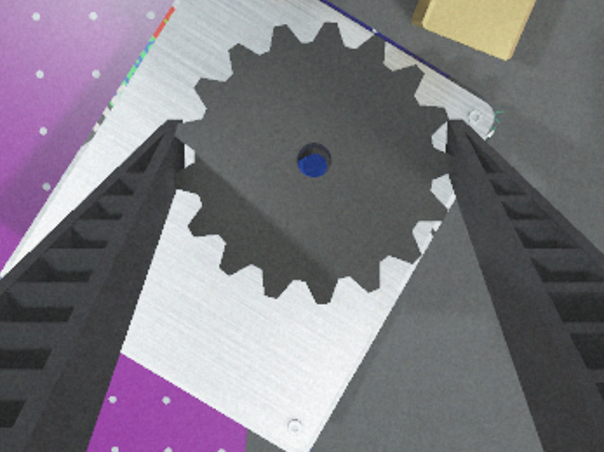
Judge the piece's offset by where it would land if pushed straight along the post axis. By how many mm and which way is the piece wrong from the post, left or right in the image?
2 mm left
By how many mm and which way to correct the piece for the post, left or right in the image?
2 mm right
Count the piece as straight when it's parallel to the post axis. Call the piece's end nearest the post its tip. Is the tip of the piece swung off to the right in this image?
Yes.
